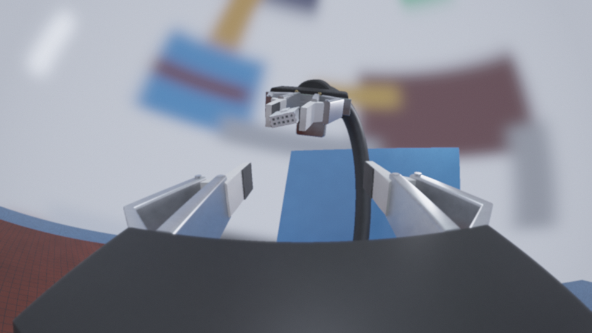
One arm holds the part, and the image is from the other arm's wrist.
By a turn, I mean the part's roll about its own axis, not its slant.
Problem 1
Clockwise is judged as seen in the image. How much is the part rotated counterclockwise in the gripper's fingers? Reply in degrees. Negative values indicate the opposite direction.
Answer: +16.7

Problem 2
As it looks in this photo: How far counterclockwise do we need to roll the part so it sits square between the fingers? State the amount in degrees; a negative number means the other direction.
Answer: -16.7

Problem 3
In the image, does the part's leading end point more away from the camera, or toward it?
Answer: toward

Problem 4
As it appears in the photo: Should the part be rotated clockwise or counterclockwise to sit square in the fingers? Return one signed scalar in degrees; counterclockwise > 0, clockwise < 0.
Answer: -16.7
